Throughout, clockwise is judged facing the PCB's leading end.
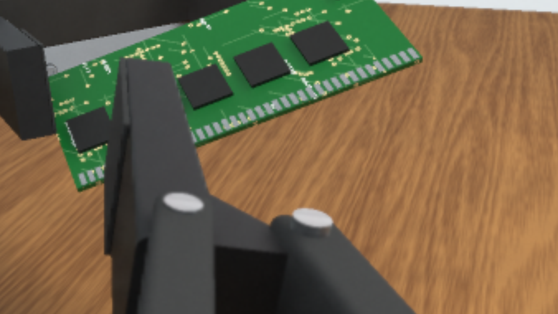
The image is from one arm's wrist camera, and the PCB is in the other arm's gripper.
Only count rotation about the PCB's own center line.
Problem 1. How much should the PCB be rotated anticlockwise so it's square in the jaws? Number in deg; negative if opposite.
-13
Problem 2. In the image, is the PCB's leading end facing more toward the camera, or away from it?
Toward
